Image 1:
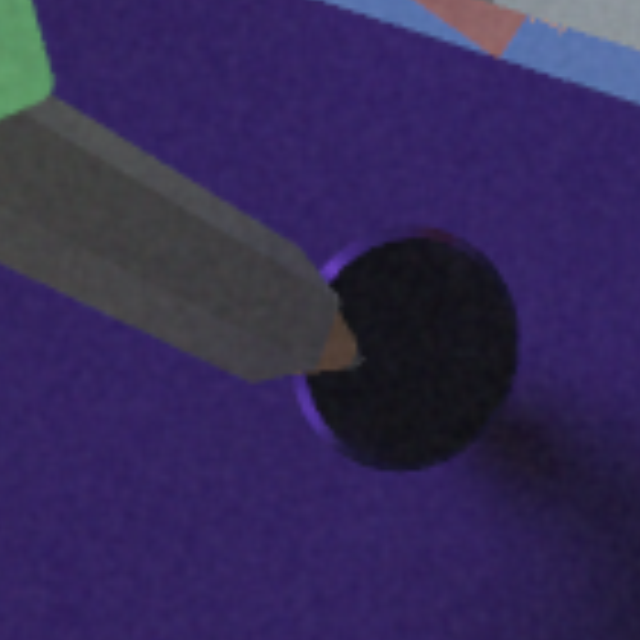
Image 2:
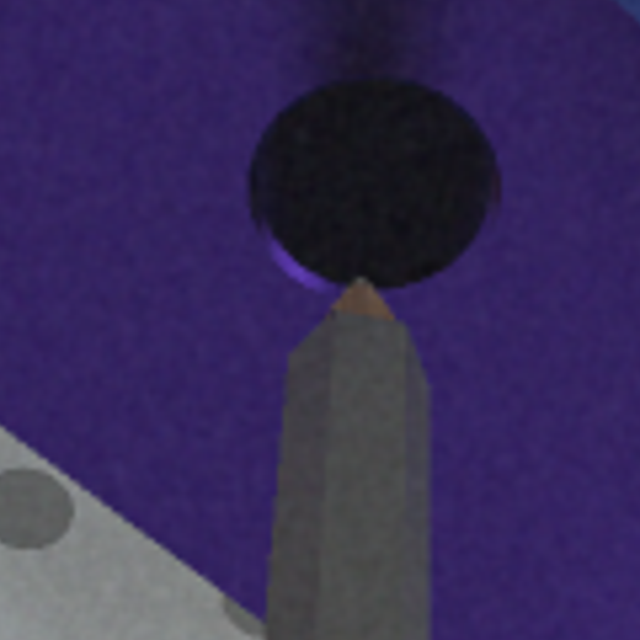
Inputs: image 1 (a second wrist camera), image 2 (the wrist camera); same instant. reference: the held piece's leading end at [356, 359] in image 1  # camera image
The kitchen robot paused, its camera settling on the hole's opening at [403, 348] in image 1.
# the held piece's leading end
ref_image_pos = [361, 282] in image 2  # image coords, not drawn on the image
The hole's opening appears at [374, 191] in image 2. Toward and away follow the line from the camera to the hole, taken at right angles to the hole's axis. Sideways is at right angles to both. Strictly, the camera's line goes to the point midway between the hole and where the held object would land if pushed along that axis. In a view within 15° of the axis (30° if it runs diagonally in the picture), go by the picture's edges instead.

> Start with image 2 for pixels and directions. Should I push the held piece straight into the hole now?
Not yet. Shift the held piece 2.9 mm closer to the camera. Then push it straight in.
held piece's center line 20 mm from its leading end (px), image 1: [233, 292]
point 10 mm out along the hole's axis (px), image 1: [351, 319]
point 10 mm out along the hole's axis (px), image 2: [372, 250]
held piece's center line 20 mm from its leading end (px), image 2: [356, 415]
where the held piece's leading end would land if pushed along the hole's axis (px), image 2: [364, 224]
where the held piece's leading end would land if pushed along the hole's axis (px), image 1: [406, 386]

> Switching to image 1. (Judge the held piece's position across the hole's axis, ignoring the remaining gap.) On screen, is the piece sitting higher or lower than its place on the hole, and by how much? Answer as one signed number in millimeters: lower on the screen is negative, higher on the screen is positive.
-2.4 mm

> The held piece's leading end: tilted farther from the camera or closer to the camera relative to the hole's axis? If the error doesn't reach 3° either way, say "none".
none
